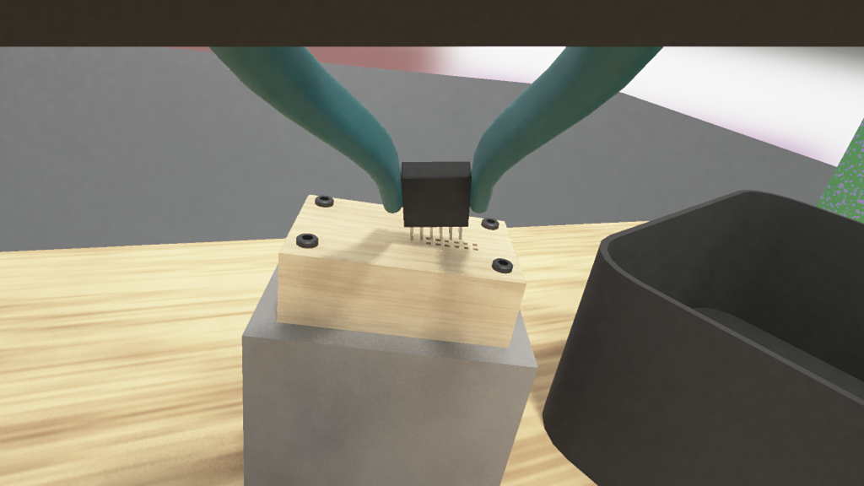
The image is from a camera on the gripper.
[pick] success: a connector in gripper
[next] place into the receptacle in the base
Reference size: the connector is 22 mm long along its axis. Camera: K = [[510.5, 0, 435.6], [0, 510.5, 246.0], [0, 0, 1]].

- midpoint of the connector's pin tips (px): (436, 235)
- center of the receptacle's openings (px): (452, 243)
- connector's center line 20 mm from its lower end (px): (436, 176)
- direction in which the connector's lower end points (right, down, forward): [0.00, 0.68, 0.73]
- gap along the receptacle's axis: 2 mm
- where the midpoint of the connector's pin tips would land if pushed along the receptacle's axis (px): (434, 241)
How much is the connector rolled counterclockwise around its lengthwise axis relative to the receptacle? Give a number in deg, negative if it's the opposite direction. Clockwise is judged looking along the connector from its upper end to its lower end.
1
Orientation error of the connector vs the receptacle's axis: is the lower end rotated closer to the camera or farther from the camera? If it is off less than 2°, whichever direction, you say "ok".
farther
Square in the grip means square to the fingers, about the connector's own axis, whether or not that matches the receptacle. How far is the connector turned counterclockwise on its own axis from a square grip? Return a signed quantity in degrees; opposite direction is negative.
1
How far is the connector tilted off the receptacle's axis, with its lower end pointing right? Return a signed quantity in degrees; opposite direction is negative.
7
